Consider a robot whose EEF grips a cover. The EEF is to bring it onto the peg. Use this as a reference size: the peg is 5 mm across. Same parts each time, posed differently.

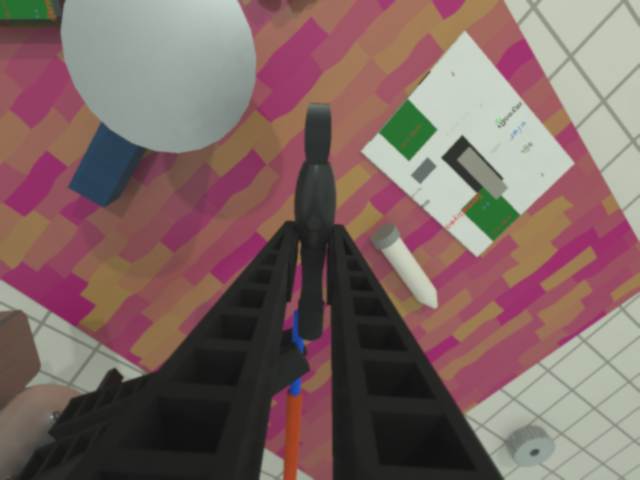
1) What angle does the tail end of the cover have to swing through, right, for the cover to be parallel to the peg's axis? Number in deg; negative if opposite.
1.6
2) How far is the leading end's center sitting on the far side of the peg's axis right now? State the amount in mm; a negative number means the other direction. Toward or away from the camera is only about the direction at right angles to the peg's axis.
-16.1
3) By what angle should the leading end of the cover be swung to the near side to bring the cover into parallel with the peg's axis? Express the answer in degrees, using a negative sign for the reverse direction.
-0.1
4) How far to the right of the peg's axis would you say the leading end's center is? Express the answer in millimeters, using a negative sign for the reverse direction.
4.7
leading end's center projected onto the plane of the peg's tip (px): x=309, y=339

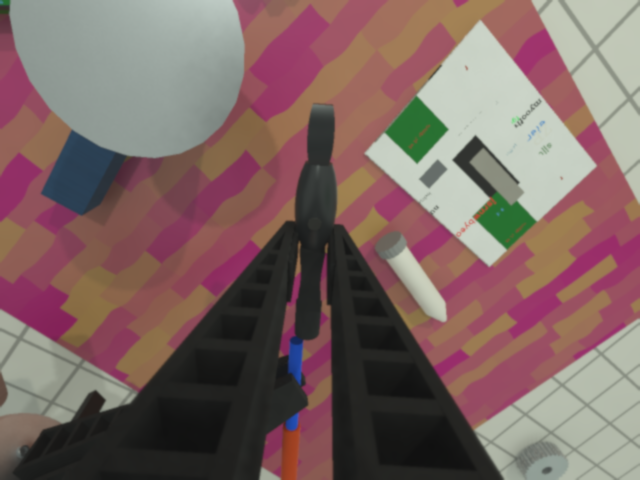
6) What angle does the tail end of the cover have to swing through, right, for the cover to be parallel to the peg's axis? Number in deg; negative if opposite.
0.0
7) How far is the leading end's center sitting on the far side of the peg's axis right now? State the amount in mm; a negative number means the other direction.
3.7
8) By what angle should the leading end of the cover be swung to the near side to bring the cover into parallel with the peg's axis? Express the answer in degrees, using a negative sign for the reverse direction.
0.0
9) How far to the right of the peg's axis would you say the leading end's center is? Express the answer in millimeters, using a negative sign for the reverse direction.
3.6
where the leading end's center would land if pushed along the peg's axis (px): x=306, y=334

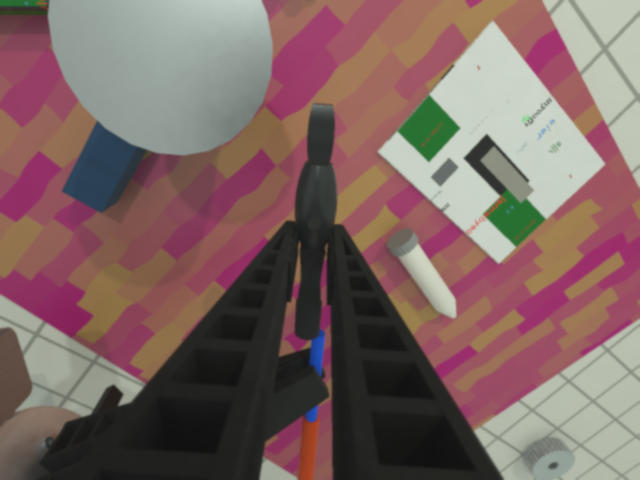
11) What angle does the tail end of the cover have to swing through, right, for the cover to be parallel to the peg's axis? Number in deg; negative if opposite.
0.0
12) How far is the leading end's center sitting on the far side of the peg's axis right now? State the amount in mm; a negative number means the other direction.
-0.2
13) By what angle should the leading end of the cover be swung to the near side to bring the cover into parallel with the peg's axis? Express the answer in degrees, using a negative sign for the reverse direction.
0.1
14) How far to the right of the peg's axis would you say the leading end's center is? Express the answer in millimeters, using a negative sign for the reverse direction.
-4.4
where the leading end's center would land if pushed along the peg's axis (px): x=306, y=332

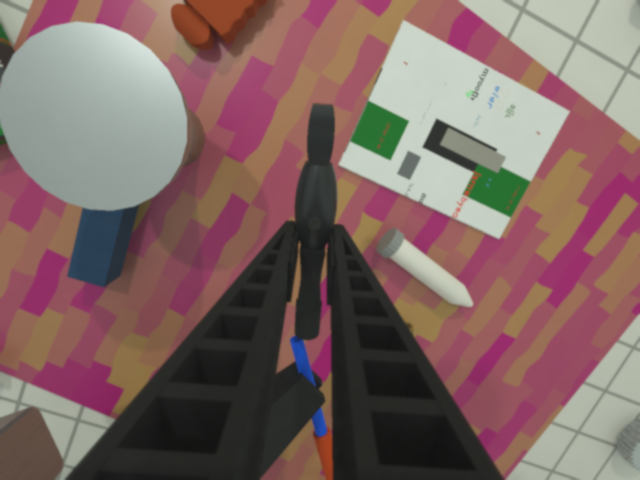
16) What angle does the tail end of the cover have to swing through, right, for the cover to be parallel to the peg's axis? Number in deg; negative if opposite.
-14.6
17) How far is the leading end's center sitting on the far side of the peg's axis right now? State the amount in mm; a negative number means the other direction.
-1.8
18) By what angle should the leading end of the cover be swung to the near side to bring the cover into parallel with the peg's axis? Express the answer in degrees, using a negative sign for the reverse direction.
11.0
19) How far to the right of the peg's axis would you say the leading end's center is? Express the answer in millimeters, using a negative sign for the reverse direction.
4.5
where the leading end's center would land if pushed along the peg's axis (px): x=308, y=337

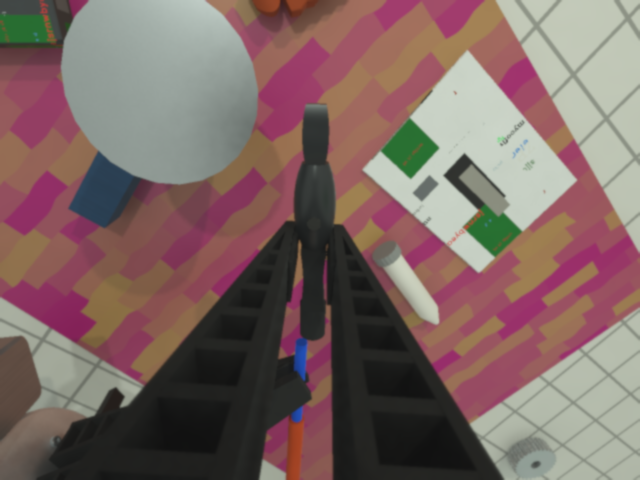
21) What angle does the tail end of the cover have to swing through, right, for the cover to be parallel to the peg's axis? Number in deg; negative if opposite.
2.8
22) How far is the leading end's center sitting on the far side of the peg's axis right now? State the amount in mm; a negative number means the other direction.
-10.4
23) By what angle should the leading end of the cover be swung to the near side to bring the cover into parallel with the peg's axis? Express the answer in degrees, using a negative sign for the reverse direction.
-0.1
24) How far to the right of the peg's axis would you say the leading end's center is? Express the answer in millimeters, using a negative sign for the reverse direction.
4.1
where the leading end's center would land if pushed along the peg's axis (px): x=310, y=360

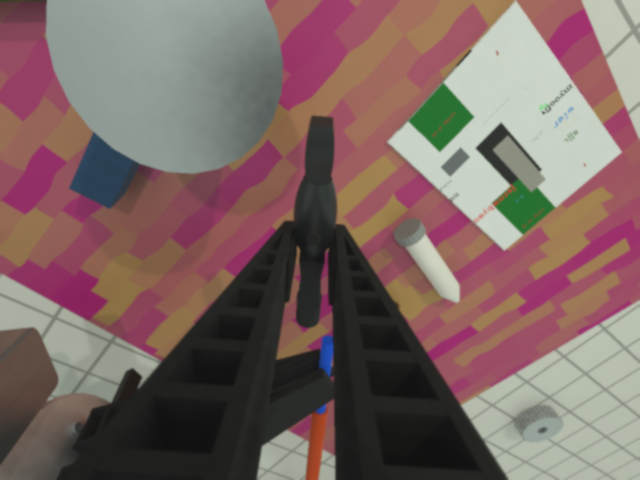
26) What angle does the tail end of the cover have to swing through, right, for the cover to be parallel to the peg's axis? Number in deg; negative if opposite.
-0.4
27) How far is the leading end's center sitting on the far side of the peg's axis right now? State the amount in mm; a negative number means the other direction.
5.7
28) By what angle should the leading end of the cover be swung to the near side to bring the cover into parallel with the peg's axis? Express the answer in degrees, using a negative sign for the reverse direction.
7.8
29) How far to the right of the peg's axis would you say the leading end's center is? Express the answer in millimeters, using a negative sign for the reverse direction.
-8.9
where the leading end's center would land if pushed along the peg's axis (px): x=307, y=327

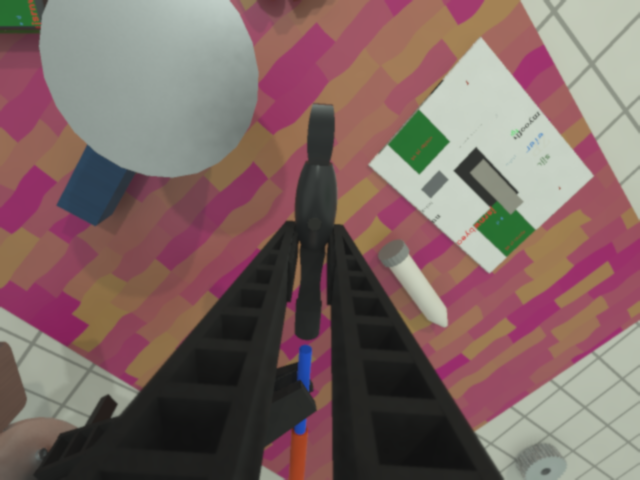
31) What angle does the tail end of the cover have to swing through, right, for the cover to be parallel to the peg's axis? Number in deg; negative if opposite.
0.0
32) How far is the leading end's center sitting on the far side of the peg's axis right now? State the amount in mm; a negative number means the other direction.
0.0
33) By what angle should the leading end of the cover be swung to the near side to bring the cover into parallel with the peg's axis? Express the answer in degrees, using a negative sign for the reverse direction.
0.0
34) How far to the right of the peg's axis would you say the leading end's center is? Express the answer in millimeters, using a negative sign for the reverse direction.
0.0
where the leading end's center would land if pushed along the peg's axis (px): x=305, y=349

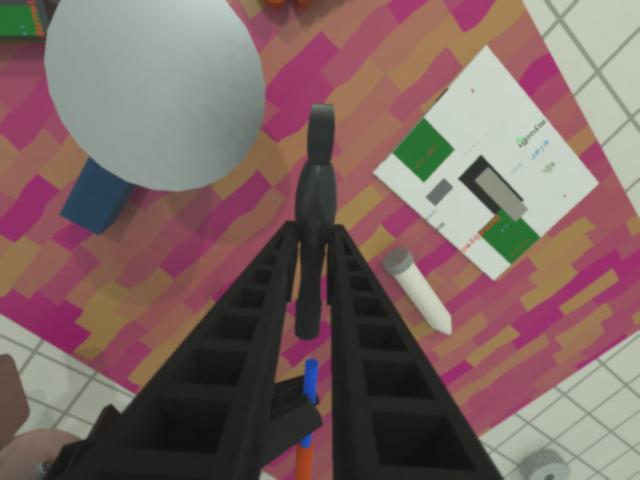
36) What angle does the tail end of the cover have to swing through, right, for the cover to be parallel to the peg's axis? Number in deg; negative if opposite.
0.0
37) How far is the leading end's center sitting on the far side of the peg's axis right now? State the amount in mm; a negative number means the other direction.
3.1
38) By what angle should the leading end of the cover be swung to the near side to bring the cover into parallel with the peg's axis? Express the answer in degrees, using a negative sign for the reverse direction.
0.0
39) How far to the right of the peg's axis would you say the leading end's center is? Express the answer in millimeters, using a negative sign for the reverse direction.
-2.8
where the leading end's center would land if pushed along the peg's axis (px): x=305, y=356
